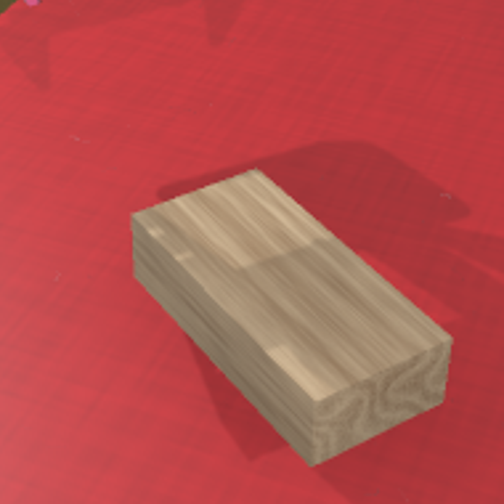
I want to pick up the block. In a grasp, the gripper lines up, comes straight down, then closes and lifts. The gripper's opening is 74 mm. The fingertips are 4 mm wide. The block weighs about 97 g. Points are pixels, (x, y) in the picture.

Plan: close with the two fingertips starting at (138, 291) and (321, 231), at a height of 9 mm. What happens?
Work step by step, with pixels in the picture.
Way in: clear.
The fingers overlap it by 19 mm from their tips.
Width at the pads: 52 mm
Once gripped, the pads press on it head-on.
Weight: about 97 g
Center of mass: (281, 304), 34 mm horizontally from the middle of where it's gripped
The pads can hold that.
Answer: It's held firmly, and lifts cleanly.
